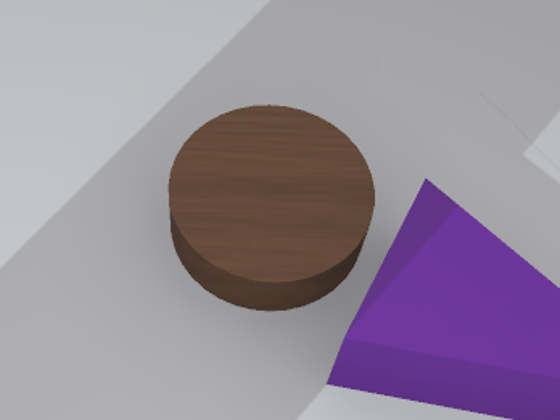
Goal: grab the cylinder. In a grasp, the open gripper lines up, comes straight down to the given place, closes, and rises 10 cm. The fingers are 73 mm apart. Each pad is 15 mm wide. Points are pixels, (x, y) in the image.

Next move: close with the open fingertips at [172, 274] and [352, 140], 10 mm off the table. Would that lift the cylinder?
Yes
